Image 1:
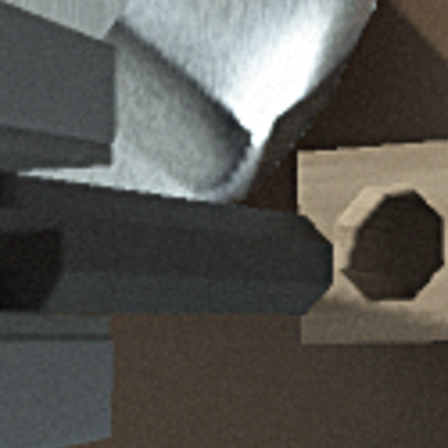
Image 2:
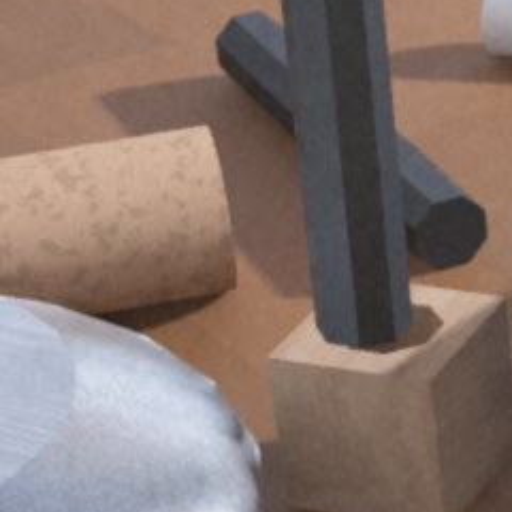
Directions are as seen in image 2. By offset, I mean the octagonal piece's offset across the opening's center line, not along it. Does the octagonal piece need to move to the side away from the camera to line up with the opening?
Yes
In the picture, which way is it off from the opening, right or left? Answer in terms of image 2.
left
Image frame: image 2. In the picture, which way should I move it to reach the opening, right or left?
right
